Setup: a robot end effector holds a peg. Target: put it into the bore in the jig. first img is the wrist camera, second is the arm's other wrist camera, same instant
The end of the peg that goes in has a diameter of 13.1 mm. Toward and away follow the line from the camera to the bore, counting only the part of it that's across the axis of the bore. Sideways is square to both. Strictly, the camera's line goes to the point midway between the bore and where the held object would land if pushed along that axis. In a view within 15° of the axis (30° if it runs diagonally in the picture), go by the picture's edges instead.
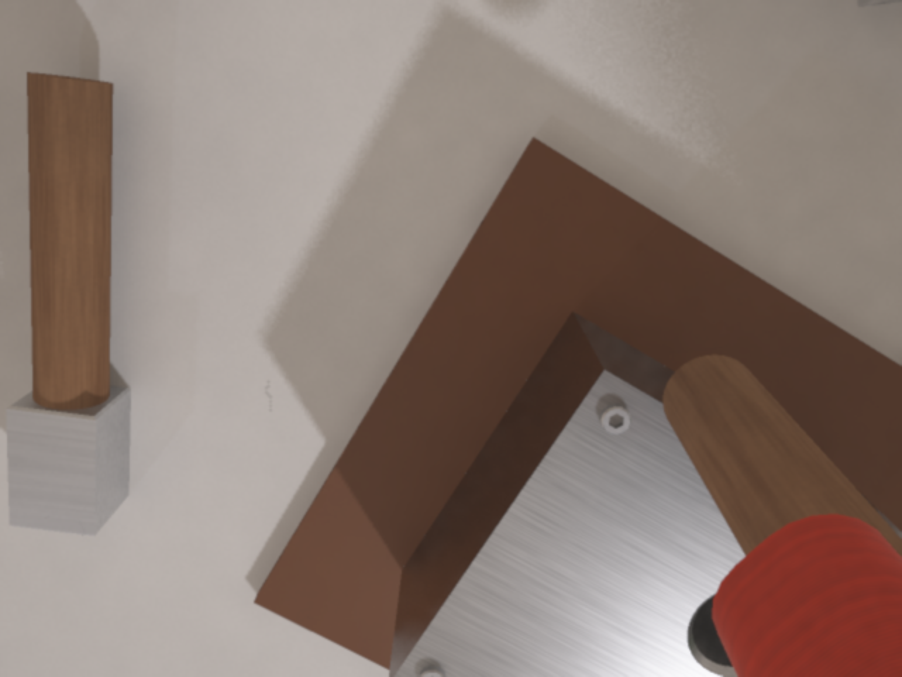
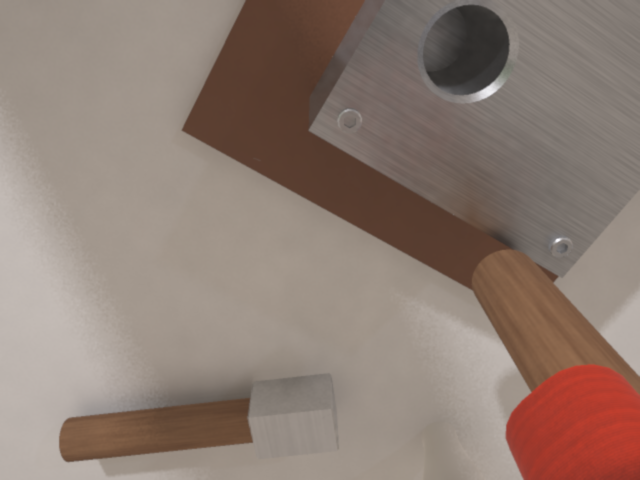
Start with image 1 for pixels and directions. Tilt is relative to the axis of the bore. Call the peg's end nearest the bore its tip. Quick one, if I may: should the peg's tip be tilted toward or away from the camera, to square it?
Away
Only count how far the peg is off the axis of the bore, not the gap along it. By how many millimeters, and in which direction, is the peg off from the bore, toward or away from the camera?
41.4 mm toward the camera
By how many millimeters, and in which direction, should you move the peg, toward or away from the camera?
41.4 mm away from the camera
